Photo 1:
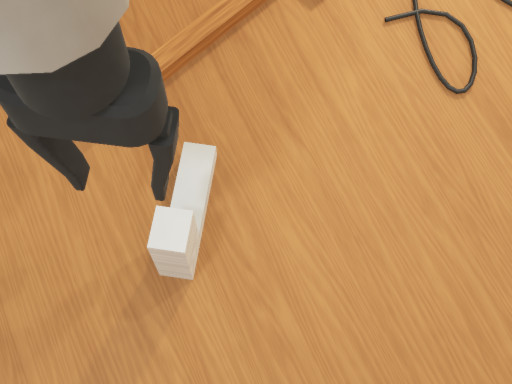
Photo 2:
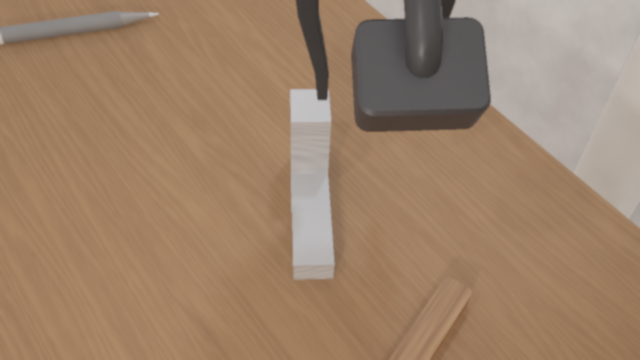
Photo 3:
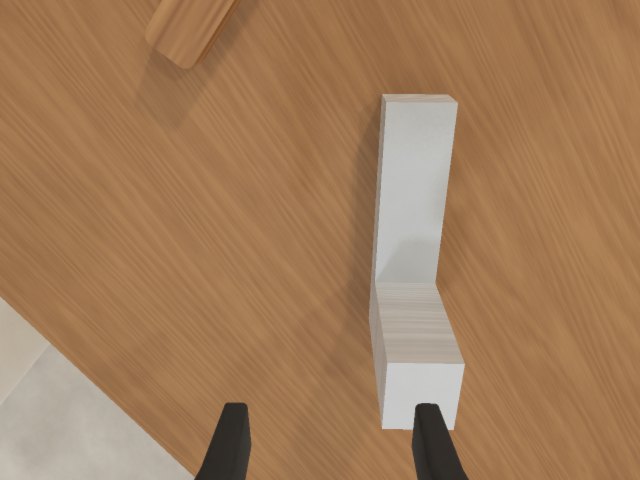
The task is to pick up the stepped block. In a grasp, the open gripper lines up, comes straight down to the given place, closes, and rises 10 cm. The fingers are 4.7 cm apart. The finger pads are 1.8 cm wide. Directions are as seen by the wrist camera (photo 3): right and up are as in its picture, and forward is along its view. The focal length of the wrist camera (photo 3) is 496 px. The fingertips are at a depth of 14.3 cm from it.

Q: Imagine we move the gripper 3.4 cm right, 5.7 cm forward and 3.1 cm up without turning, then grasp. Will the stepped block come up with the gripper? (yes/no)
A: yes

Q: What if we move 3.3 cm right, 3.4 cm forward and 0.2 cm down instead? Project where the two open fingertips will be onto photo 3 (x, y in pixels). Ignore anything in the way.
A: (355, 396) and (488, 396)

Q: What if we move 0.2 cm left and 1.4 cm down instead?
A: (241, 474) and (404, 475)

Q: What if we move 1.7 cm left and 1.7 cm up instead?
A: (189, 367) and (352, 368)

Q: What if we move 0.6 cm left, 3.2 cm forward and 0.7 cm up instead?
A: (245, 373) and (379, 374)

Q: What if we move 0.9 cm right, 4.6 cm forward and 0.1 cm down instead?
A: (290, 382) and (413, 383)

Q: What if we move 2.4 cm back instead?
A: (235, 463) and (432, 465)

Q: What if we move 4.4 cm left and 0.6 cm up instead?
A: (97, 407) and (260, 408)
